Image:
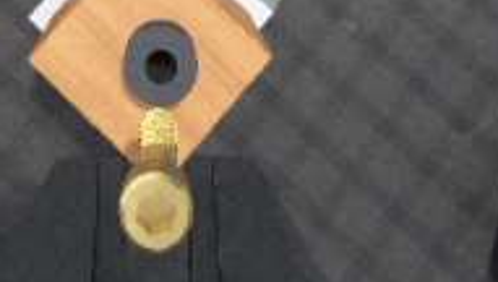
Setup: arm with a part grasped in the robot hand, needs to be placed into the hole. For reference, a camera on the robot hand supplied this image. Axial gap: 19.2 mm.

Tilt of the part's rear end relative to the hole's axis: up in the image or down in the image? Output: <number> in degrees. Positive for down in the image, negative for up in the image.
0
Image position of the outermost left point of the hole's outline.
(144, 67)
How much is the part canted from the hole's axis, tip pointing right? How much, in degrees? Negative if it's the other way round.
1
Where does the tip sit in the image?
(158, 127)
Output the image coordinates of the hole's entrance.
(160, 67)
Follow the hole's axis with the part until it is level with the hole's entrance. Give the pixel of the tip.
(157, 78)
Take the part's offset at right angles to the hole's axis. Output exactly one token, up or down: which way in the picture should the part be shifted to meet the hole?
up
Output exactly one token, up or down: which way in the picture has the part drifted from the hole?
down
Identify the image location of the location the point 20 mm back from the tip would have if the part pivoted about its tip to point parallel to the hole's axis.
(159, 201)
